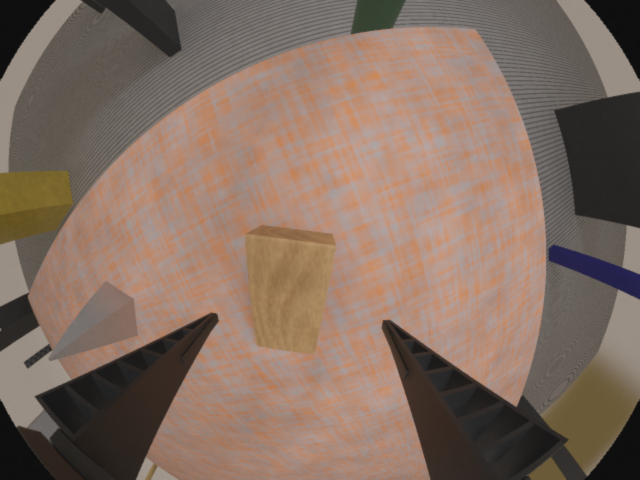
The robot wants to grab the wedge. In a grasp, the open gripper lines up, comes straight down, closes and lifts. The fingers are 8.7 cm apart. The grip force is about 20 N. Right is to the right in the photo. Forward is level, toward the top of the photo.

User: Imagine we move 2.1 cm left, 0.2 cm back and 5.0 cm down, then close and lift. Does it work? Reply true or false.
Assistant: true

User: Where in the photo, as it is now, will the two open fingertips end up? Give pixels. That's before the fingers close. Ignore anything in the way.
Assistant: [221, 285] and [335, 290]

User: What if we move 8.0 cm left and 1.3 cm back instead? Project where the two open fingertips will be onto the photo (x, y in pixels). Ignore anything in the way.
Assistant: [128, 316] and [234, 340]

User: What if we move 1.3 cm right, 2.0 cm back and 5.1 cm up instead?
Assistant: [214, 420] and [431, 421]

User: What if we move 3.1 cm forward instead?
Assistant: [209, 263] and [388, 268]

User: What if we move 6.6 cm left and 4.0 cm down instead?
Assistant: [168, 282] and [271, 292]
